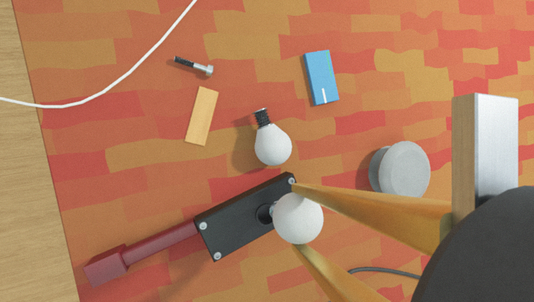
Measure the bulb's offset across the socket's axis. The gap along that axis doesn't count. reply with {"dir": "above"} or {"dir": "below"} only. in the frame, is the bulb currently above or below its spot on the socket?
{"dir": "above"}
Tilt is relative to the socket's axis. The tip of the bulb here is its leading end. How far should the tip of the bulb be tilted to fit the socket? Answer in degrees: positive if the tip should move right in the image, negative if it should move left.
+2°
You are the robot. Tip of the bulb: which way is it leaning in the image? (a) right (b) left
b
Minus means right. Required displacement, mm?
4.5 mm
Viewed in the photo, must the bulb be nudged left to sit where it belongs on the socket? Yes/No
Yes
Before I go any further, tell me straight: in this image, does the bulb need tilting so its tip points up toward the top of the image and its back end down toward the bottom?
Yes
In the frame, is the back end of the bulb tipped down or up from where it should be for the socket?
up
